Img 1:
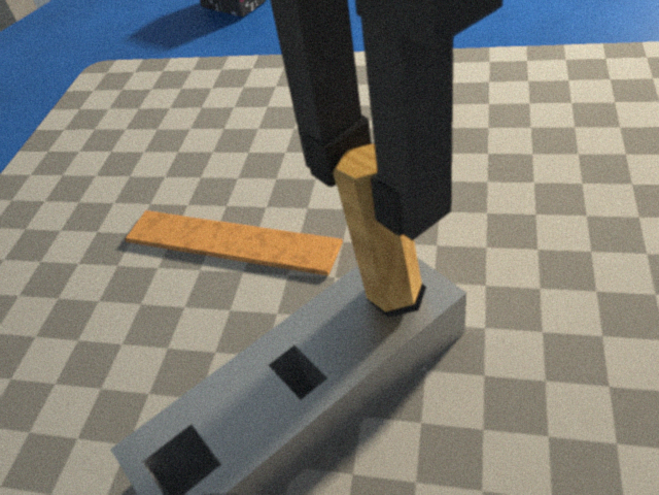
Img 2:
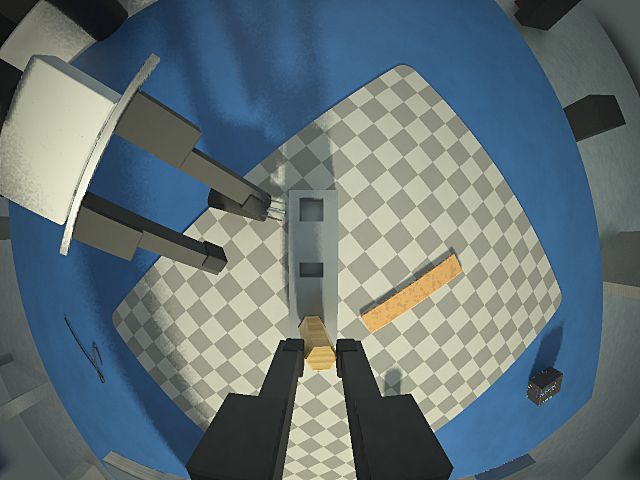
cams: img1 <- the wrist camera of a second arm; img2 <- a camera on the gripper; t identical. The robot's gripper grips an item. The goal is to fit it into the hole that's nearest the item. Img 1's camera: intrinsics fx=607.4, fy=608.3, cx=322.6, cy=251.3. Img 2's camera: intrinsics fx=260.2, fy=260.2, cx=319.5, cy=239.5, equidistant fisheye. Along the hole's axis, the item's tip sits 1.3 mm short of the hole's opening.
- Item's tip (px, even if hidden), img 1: [394, 292]
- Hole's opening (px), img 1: [396, 293]
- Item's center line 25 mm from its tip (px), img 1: [382, 239]
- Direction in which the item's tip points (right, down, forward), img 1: [0.23, 0.73, 0.65]
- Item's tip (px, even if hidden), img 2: [311, 326]
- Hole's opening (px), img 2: [311, 326]
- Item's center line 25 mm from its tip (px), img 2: [315, 338]
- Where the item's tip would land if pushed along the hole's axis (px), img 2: [311, 325]
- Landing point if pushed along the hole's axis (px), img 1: [394, 294]
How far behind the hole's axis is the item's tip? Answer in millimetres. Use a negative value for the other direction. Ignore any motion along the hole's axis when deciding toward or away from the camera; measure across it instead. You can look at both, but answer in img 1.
-0.6
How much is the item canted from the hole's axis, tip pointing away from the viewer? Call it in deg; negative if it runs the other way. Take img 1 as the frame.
-6
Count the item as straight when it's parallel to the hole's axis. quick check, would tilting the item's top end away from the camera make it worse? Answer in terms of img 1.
yes
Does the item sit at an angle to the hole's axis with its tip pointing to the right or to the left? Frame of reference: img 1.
Right
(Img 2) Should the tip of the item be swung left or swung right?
It should be swung right.
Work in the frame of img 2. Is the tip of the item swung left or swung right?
It's swung left.
